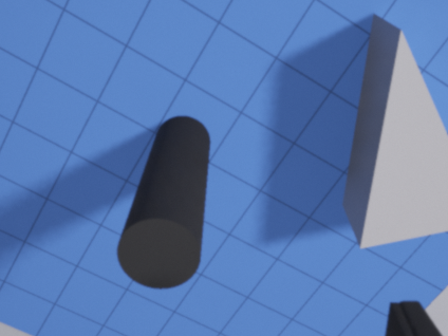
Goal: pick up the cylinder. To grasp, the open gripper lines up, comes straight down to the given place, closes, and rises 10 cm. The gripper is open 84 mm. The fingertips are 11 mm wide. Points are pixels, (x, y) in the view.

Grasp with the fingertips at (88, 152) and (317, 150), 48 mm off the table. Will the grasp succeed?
No.
